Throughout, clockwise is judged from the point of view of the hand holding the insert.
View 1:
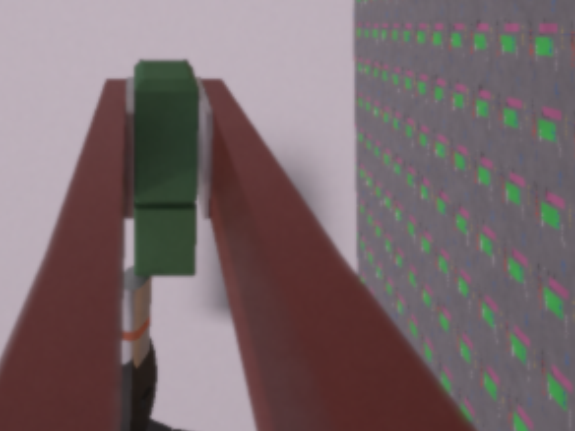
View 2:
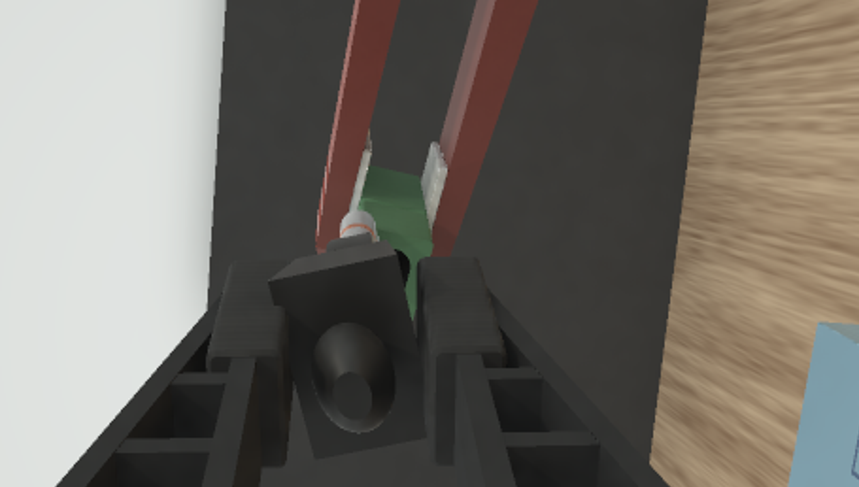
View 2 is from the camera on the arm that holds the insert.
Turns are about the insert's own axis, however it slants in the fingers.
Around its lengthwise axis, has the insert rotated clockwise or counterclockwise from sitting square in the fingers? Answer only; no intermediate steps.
Counterclockwise
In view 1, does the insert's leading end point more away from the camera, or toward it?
Toward
